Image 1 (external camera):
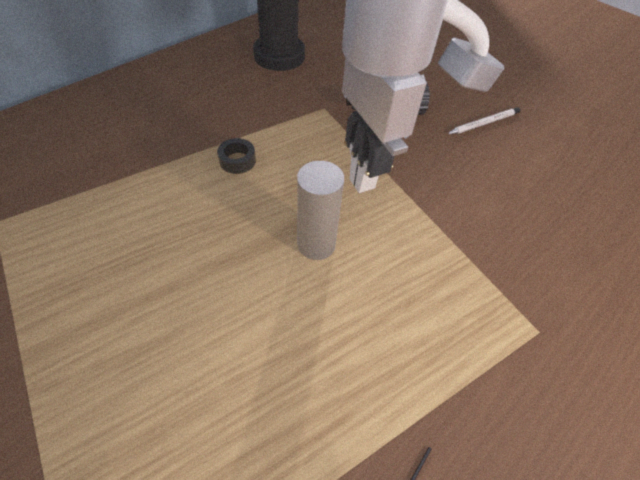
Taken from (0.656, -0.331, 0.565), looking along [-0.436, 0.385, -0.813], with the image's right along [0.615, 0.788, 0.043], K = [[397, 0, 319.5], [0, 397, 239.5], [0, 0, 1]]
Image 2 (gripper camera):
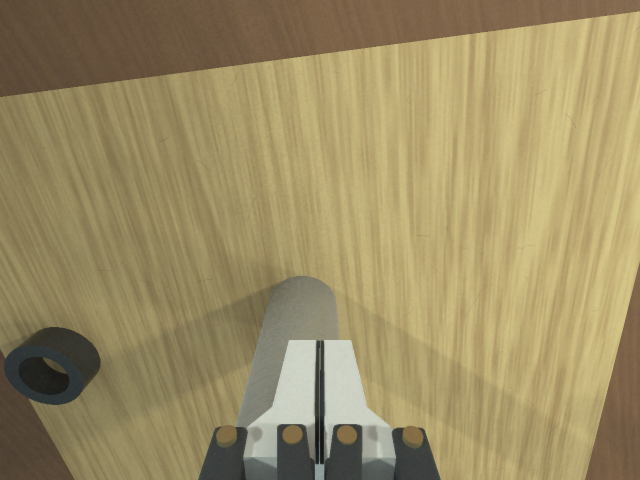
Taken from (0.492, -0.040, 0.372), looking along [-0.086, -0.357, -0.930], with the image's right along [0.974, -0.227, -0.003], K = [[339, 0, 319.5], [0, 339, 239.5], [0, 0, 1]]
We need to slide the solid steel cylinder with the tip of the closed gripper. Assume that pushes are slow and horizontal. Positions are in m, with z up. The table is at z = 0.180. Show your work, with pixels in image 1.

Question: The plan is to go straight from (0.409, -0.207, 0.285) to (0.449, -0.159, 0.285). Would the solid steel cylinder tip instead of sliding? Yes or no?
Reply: Center of mass: (318, 214)
Path: (251, 178) to (316, 182)
The push is 0.105 m up, and the edge of the base is 0.022 m past the center of mass.
Tipping takes table friction over about 0.2, and most tables have more.
Answer: Yes
